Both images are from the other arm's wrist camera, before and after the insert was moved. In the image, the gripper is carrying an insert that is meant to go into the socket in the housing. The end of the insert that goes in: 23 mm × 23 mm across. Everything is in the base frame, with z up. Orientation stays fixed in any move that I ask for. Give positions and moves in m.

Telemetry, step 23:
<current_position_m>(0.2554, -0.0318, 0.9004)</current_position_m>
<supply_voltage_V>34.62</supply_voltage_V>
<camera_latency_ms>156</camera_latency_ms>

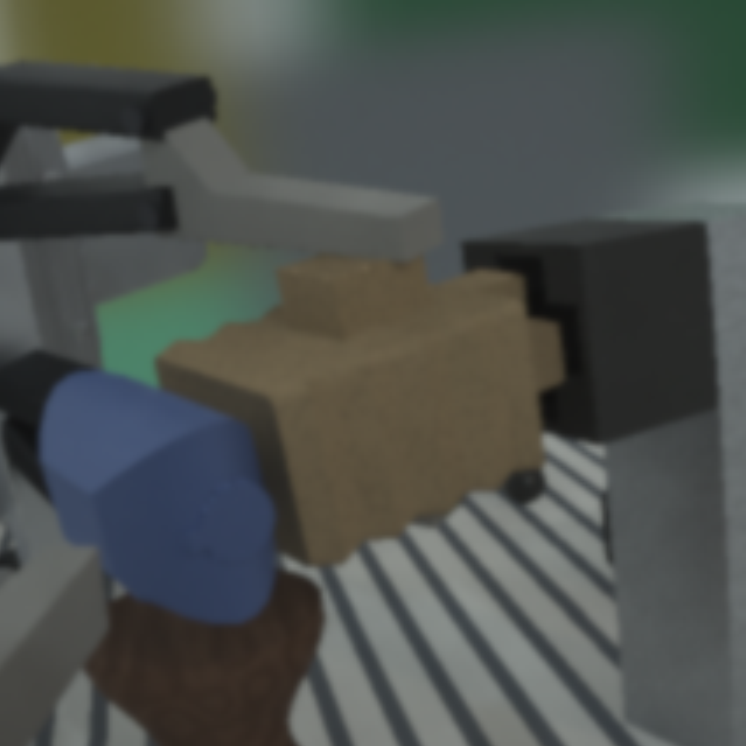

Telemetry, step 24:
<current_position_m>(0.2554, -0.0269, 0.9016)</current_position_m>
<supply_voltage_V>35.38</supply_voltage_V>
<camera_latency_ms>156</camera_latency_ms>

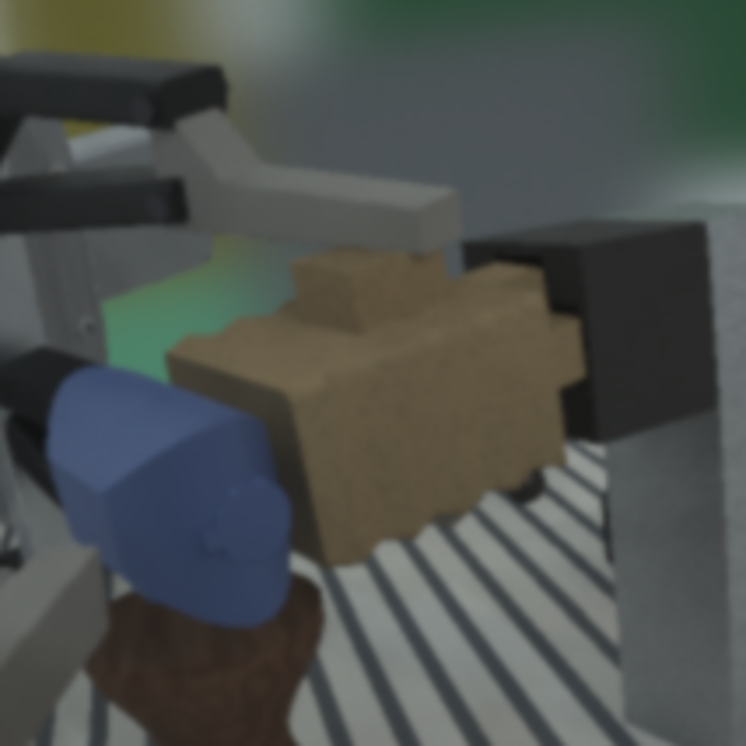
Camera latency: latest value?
156 ms
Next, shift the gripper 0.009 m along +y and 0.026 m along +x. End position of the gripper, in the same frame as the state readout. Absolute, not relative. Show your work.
Now at (0.2554, -0.0269, 0.9016)
Move by (0.0260, 0.0090, 0.0000)
x: 0.2554 + 0.0260 = 0.2814
y: -0.0269 + 0.0090 = -0.0179
z: 0.9016 + 0.0000 = 0.9016
Final answer: (0.2814, -0.0179, 0.9016)
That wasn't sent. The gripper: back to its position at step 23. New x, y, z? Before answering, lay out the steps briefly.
Now at (0.2554, -0.0269, 0.9016)
Move by (0.0000, -0.0049, -0.0012)
x: 0.2554 + 0.0000 = 0.2554
y: -0.0269 - 0.0049 = -0.0318
z: 0.9016 - 0.0012 = 0.9004
Final answer: (0.2554, -0.0318, 0.9004)
